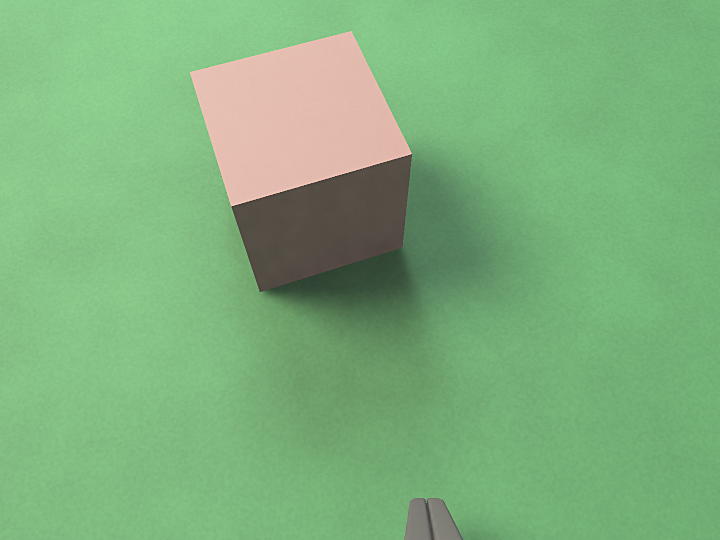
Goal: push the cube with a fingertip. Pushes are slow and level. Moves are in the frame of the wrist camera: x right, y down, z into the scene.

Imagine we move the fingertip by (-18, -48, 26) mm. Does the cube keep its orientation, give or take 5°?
Yes.
